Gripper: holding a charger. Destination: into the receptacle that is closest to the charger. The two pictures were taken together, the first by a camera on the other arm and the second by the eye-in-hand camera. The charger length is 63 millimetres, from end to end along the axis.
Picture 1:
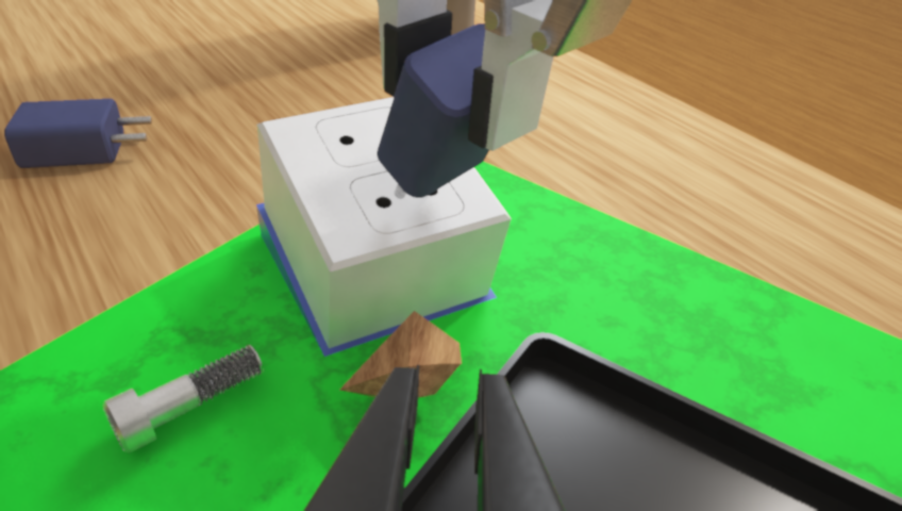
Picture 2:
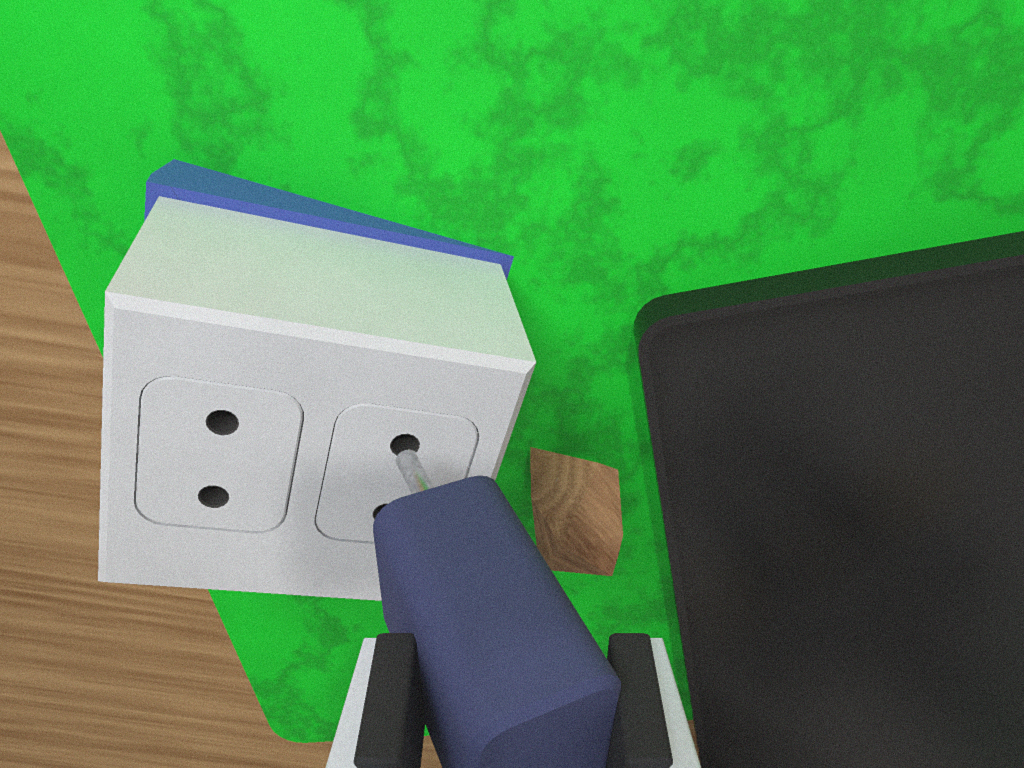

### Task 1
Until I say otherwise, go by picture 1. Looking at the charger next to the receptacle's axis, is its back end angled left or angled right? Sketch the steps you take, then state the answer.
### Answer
Tip at [419, 182]
50 mm back along its center line: [458, 94]
If it were straight, that would be at [437, 64]
The difference has a component of 24.7 px right
At about 3.31 px/mm, that's 24.7 / 3.31 = 7.5 mm
Its back end leans asin(7.5 / 50) = 9° that way, so its tip points left
So: right

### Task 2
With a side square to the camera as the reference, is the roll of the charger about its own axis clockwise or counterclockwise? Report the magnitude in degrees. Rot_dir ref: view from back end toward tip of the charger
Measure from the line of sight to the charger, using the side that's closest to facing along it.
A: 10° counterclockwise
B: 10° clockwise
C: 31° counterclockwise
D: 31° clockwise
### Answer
D

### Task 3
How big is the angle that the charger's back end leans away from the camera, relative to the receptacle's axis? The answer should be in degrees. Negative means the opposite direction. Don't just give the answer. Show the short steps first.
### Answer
Tip at [419, 182]
50 mm back along its center line: [458, 94]
If it were straight, that would be at [437, 64]
The difference has a component of 21.4 px towards the camera
At about 1.94 px/mm, that's 21.4 / 1.94 = 11.0 mm
Its back end leans asin(11.0 / 50) = 13° that way, so its tip points away from the camera
So: -13

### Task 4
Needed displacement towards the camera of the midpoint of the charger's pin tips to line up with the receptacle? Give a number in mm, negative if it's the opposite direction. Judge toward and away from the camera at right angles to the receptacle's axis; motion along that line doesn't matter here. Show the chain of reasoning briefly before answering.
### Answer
Picture 1: tip at [419, 182], receptacle at [407, 196]
Picture 2: tip at [408, 491], receptacle at [395, 480]
Let g be the gap along the axis, d the offset away from picture 1's camera, and s the offset to the right in picture 1
s ≈ 3.8 mm
In picture 1 it looks 5.5 mm out along the axis: 0.71 g + 0.7 d - 0.01 s = 5.5
In picture 2 it looks 2.4 mm out along the axis: 0.64 g - 0.55 d - 0.54 s = 2.4
Solving: g = 7.3 mm, d = 0.5 mm
So: 0.5

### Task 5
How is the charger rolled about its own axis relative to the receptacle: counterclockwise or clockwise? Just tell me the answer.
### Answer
counterclockwise

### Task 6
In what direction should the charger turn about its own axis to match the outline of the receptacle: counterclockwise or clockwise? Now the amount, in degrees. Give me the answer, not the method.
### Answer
16° clockwise
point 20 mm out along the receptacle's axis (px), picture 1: [412, 155]
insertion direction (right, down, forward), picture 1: [-0.14, 0.64, 0.75]
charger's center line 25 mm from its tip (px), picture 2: [452, 581]
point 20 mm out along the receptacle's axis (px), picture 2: [400, 547]
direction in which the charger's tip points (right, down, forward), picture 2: [-0.42, -0.56, 0.72]
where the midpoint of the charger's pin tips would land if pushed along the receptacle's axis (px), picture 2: [406, 468]
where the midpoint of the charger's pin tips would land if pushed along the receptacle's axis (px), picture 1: [417, 196]

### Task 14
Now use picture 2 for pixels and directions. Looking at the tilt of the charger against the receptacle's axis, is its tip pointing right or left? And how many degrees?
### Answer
15° left

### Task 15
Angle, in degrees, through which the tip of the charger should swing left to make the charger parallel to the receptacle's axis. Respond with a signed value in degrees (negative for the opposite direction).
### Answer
-15
